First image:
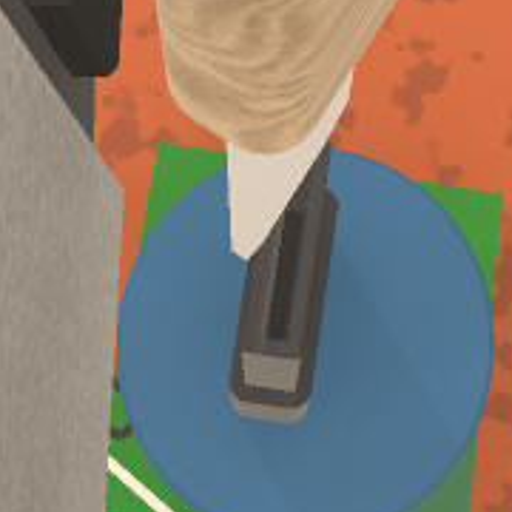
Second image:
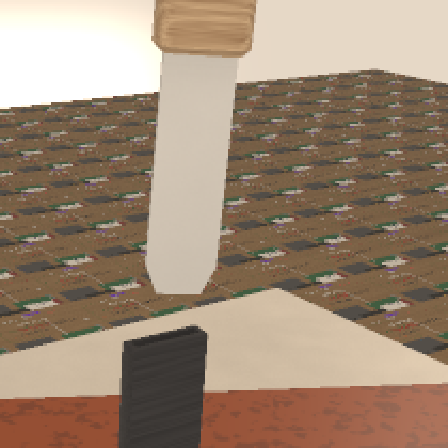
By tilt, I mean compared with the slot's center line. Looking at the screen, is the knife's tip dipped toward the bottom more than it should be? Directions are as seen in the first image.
Yes
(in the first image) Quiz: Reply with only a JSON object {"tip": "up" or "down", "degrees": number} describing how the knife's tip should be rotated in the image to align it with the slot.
{"tip": "up", "degrees": 2.1}
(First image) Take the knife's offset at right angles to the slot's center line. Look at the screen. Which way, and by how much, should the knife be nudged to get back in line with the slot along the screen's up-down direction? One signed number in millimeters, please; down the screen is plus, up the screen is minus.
+3.4 mm
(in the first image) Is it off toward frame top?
Yes
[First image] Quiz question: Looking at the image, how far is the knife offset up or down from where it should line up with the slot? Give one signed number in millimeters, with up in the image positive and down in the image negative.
+3.4 mm
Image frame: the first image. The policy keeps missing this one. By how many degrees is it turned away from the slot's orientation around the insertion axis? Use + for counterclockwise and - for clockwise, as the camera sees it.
-23.7°
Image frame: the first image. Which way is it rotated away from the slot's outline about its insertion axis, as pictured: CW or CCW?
CW
